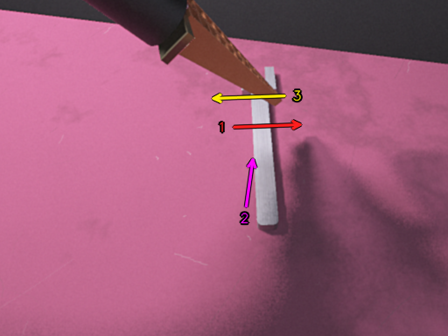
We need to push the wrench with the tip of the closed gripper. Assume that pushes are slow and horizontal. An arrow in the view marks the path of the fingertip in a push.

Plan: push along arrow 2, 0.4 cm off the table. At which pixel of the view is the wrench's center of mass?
(261, 127)

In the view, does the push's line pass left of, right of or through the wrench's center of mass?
Through it

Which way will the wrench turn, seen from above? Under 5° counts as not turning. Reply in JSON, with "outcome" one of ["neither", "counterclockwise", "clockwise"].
{"outcome": "neither"}
